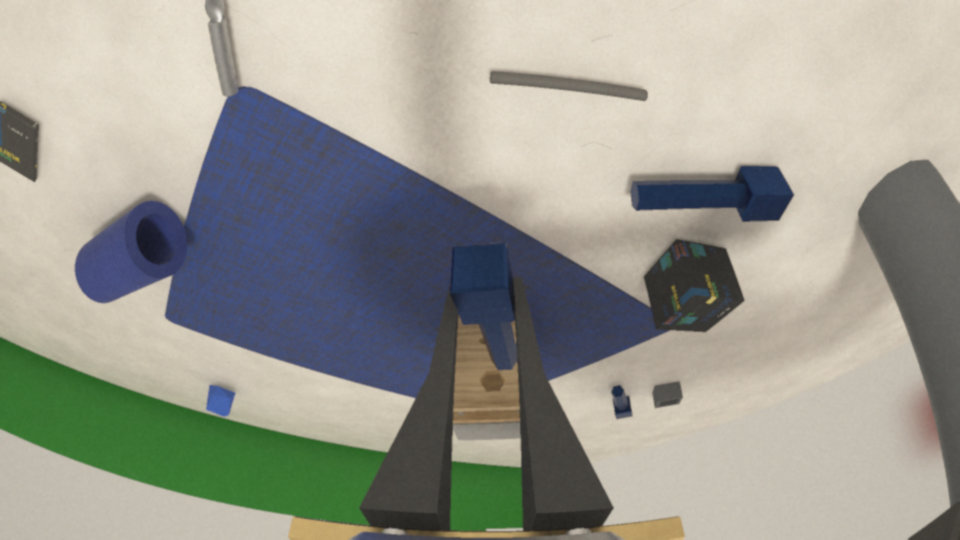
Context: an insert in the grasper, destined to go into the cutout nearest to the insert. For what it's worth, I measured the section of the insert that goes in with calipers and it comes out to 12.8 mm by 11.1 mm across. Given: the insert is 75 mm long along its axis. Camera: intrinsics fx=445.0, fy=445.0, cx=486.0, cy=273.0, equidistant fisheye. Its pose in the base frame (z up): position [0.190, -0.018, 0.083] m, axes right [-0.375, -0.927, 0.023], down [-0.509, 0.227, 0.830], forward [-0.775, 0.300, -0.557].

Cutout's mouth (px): (492, 380)
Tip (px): (504, 358)
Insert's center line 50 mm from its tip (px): (489, 304)
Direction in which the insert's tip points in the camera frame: [0.15, 0.56, 0.82]
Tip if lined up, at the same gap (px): (490, 353)
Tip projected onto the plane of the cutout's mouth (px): (505, 384)
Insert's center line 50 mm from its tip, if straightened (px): (503, 304)
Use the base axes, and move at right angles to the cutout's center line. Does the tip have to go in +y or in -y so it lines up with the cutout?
+y
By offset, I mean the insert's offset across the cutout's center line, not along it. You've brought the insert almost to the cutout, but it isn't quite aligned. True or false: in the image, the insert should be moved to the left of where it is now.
True
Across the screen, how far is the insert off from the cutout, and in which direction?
6.5 mm to the right
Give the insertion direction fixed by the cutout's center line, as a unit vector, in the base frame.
[-0.94, 0.34, 0.00]
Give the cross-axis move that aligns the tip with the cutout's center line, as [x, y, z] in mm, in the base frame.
[2.2, 6.2, -2.8]
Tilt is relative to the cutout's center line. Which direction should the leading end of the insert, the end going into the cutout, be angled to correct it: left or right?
left
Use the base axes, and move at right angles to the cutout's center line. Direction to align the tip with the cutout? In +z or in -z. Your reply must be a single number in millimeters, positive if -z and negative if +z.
+2.8
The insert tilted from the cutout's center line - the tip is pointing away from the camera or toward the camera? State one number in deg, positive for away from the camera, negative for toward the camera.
-1
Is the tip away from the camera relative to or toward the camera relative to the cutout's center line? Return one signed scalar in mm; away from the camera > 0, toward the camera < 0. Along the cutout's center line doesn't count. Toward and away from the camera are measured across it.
-2.9
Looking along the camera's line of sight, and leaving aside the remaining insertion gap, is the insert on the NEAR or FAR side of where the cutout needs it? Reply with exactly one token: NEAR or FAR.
NEAR
